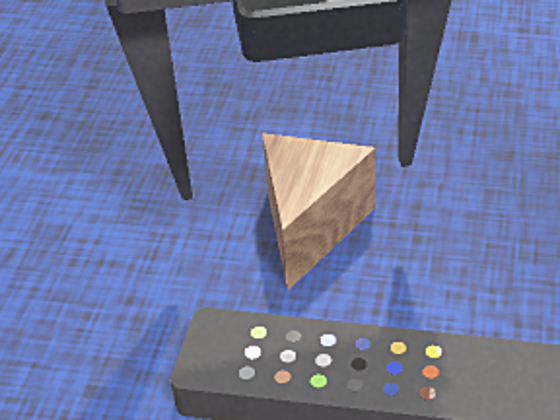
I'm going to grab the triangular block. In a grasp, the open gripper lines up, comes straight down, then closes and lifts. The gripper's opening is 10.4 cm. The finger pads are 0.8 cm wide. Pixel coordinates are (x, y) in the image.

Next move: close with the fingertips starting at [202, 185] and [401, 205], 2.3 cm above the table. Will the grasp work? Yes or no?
Yes
